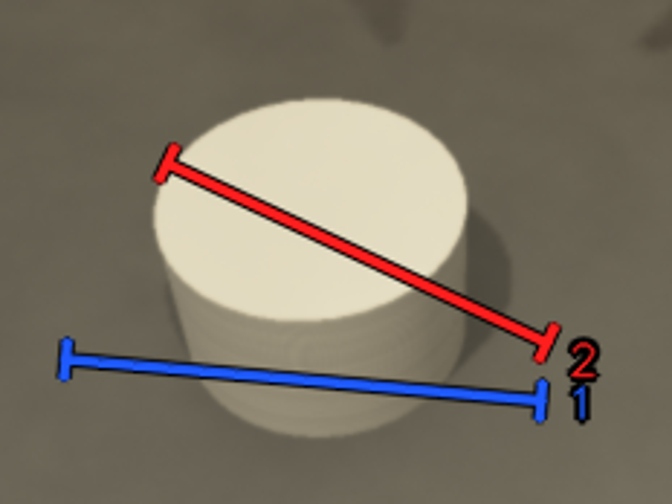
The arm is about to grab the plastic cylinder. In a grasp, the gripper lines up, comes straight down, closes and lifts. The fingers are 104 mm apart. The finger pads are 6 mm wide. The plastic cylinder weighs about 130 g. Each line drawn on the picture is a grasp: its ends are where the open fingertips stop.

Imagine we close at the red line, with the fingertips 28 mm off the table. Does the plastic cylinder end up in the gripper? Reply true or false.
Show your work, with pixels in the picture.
Open fingertips: (167, 163) and (546, 342)
Way in: clear.
The fingers overlap it by 13 mm from their tips.
Width at the pads: 66 mm
Once gripped, the pads press on it head-on.
Weight: about 130 g
Center of mass: (319, 266), 3 mm horizontally from the middle of where it's gripped
The pads can hold that.
Answer: true
